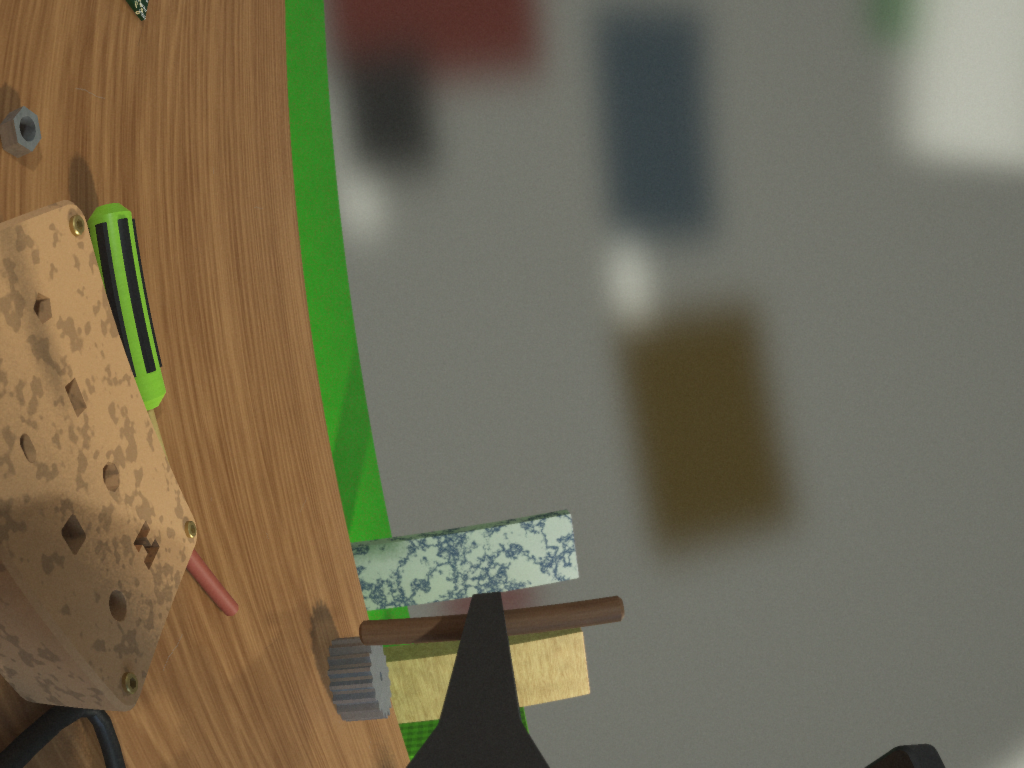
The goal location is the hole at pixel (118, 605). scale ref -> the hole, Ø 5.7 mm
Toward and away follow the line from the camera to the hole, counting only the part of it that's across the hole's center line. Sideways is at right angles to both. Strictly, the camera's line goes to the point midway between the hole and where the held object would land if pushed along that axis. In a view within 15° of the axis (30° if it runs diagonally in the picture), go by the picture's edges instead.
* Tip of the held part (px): [361, 633]
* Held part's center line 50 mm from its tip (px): [617, 608]
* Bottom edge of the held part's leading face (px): [362, 642]
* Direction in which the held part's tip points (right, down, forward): [-0.99, 0.12, 0.00]
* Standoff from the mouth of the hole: 40.5 mm
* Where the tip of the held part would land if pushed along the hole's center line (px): [184, 644]

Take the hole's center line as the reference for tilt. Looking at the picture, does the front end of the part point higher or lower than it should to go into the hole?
higher

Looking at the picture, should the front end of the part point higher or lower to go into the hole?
lower

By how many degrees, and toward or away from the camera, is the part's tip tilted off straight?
4.1 degrees, away from the camera.

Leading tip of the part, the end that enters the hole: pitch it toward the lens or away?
Toward the lens

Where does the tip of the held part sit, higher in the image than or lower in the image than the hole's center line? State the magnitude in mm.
Lower, 7.9 mm

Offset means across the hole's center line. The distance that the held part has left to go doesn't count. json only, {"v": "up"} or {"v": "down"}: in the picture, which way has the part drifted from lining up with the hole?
{"v": "down"}

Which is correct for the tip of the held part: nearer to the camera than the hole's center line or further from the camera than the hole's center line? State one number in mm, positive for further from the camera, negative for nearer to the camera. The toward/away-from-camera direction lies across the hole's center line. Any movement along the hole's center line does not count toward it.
23.3

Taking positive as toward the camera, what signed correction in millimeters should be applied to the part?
+23.3 mm
